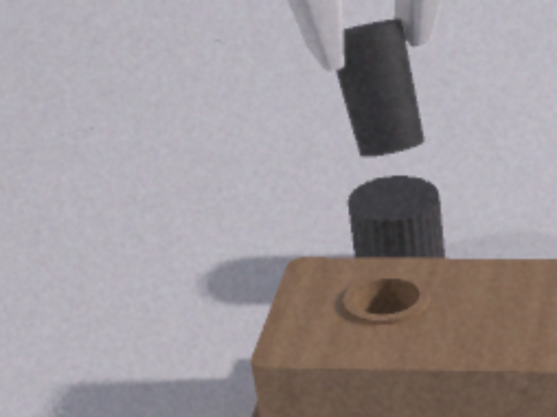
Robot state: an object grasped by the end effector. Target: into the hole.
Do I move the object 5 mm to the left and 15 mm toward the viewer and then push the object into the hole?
Not yet. That move goes the wrong way. Swing the object's back end 7 degrees to the right and 19 degrees toward the viewer, pivoting on its bottom. Move the object 5 mm to the left and 15 mm away from the viewer. Then guide it straight in.
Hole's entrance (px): [386, 296]
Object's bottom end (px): [392, 148]
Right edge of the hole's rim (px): [419, 292]
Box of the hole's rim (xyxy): [353, 278, 419, 314]
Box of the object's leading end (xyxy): [360, 139, 424, 157]
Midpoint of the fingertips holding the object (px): [369, 47]
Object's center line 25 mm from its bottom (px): [364, 28]
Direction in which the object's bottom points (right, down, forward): [0.20, 0.93, 0.32]
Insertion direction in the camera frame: [0.04, 0.80, 0.60]
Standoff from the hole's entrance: 46 mm
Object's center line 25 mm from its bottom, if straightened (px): [380, 36]
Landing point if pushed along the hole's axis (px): [411, 329]
